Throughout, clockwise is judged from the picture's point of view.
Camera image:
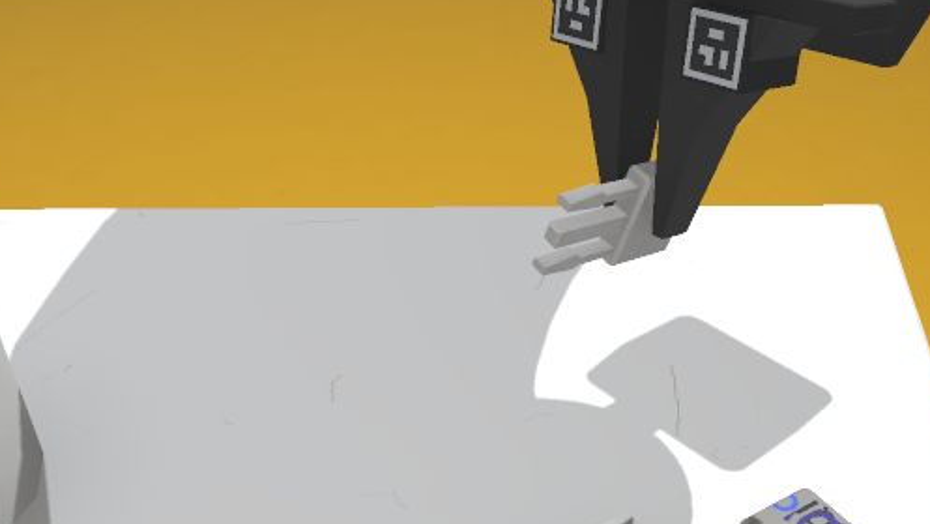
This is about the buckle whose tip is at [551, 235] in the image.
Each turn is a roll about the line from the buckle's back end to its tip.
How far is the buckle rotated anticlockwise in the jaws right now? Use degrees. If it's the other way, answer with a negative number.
-19.2

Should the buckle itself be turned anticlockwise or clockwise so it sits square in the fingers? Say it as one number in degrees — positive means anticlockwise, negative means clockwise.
19.2
